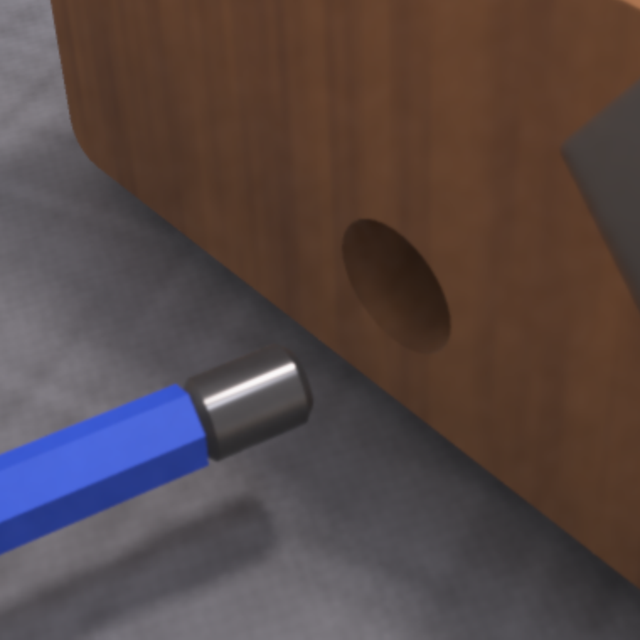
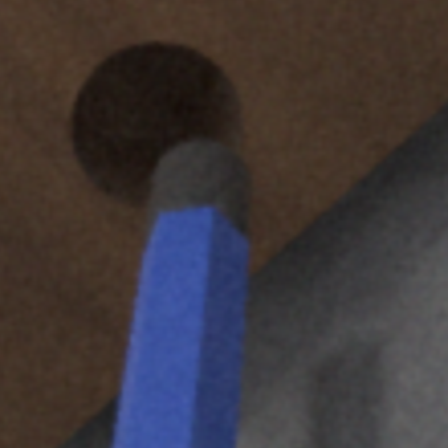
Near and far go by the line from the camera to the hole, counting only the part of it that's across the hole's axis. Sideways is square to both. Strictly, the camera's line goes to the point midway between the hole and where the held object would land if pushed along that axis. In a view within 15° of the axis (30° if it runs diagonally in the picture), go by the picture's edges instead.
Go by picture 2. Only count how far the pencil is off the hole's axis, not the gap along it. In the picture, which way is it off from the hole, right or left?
right
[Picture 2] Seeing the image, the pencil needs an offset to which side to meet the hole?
The left
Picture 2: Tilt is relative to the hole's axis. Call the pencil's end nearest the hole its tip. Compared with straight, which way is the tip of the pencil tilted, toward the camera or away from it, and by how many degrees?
Toward the camera, 5°
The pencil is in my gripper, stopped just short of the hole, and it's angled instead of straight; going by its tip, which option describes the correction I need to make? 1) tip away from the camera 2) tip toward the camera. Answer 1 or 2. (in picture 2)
1
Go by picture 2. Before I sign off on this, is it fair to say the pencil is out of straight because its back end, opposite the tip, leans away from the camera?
Yes
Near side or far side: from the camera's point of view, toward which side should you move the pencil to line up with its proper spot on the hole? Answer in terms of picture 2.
Near side
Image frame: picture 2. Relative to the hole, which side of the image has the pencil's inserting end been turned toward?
Right
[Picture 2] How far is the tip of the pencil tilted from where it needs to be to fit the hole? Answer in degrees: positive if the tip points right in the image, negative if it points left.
+15°
